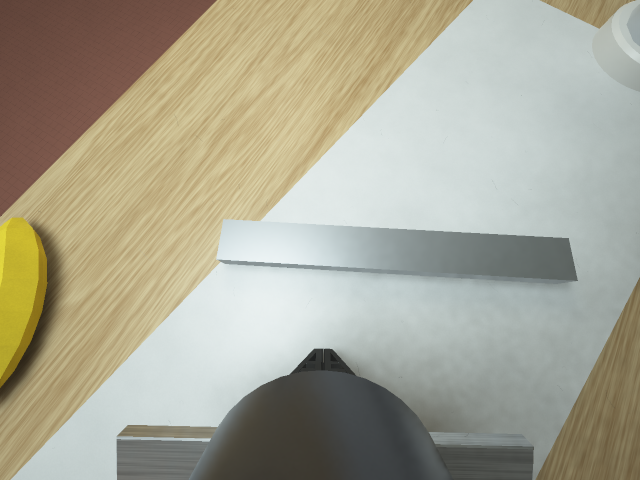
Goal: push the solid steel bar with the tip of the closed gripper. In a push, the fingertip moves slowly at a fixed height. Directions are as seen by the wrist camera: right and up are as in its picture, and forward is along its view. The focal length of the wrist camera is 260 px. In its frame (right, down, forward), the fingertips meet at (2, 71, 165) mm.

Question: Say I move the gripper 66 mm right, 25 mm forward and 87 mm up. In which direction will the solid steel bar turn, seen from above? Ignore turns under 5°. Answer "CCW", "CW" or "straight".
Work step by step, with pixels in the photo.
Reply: The push goes from (323, 352) to (413, 218).
In the photo, it goes mostly up.
The center of mass is at (390, 251).
The push's line passes through the center of mass.
Pushing up, through the center of mass, slides it with almost no turn.
Answer: straight

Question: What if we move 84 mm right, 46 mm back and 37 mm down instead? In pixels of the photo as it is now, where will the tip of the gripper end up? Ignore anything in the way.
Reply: (509, 476)

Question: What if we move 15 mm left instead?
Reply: (298, 352)
